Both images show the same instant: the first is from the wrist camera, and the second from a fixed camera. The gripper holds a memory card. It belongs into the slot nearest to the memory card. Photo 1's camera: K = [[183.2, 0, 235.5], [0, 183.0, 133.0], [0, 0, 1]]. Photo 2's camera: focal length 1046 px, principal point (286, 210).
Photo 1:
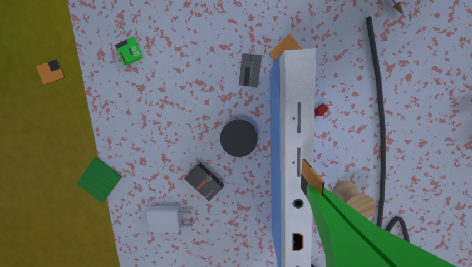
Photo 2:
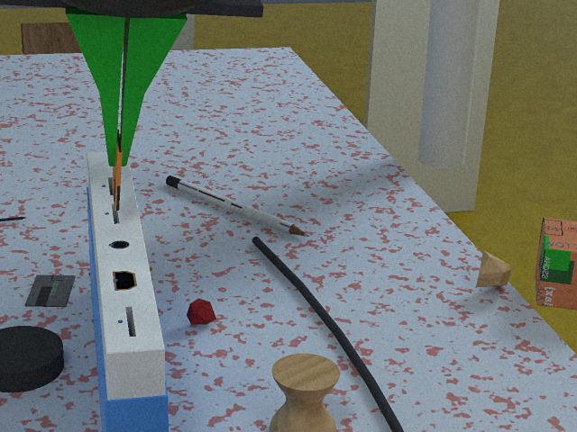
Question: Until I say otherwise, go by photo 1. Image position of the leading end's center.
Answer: (302, 173)
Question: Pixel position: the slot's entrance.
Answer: (298, 162)
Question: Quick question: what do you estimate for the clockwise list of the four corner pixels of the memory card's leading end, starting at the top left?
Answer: (302, 159), (304, 158), (303, 187), (300, 187)
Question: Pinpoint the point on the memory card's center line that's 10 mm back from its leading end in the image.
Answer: (307, 180)
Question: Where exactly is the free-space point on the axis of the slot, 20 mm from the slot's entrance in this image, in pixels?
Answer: (306, 171)
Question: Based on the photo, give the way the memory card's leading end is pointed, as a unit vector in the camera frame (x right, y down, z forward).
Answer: [0.00, -0.29, 0.96]
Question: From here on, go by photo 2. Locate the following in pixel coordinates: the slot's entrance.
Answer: (115, 213)
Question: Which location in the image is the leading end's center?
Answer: (115, 197)
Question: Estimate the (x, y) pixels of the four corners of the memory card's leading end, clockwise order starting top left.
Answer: (112, 185), (116, 185), (119, 210), (114, 210)
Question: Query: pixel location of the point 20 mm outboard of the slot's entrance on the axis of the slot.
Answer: (114, 176)
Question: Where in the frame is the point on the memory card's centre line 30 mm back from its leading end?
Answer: (118, 144)
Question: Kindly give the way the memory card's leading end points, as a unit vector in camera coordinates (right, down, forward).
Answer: [-0.13, 0.85, 0.51]
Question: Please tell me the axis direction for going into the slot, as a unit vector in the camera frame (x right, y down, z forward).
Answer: [-0.04, 0.91, 0.40]
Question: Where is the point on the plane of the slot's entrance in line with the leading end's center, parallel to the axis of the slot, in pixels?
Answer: (116, 217)
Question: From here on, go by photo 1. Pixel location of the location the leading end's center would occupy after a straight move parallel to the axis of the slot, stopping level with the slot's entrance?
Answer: (298, 168)
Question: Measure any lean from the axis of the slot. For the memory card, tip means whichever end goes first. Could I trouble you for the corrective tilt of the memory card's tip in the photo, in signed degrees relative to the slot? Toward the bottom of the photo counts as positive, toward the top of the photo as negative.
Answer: +8°
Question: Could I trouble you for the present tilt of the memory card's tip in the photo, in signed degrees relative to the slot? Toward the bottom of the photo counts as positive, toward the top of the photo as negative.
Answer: -8°
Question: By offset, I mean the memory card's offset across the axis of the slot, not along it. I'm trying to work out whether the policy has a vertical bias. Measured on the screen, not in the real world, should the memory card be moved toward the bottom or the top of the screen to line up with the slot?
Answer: Top
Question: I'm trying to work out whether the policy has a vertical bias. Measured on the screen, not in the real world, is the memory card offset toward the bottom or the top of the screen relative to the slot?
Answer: Bottom
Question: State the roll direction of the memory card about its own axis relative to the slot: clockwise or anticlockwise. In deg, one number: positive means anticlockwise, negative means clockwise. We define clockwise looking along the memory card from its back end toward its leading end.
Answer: 0
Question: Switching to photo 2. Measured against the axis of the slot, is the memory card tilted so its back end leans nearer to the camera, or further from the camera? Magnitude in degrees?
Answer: Nearer, 8°
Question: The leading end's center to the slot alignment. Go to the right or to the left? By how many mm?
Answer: Left, 0.3 mm
